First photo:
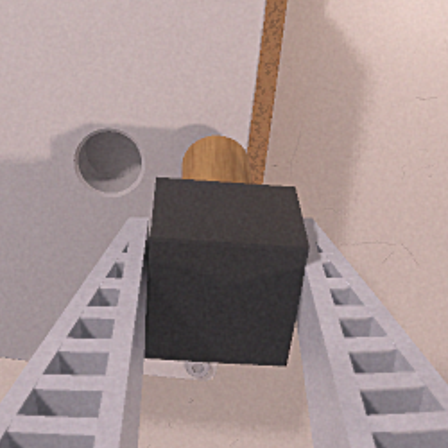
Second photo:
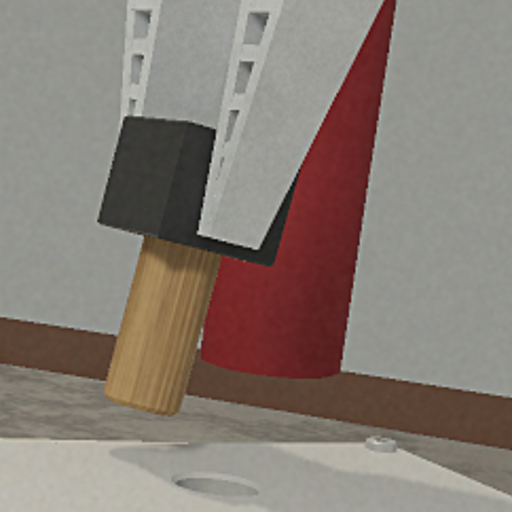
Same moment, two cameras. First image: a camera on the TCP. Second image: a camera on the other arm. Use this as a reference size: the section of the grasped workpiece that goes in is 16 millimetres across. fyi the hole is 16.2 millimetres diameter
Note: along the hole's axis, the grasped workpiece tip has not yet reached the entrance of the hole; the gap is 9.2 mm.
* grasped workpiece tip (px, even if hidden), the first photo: (215, 164)
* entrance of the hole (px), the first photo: (109, 163)
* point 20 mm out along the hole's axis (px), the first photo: (99, 188)
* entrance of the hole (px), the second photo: (217, 484)
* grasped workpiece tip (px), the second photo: (139, 407)
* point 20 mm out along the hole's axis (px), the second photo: (230, 381)
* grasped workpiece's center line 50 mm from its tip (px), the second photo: (204, 163)
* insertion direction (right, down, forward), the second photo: [-0.09, 0.96, 0.27]
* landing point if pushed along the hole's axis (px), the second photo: (134, 451)
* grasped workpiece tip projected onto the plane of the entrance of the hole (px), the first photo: (215, 153)

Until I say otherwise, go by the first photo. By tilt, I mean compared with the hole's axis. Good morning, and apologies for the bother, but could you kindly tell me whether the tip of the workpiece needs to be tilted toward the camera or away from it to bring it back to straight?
Away

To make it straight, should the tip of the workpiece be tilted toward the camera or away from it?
The tip should be tilted 10° away from the camera.

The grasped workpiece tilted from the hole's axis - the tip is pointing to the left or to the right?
left

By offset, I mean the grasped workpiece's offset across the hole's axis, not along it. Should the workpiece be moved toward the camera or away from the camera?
away from the camera

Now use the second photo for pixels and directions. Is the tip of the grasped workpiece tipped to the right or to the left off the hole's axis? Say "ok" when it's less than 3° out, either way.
left

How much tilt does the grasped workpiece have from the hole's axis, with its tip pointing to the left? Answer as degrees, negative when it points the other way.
8

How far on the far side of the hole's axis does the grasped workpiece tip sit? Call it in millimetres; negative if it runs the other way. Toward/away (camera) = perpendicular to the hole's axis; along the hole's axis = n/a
21

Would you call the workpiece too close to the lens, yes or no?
No
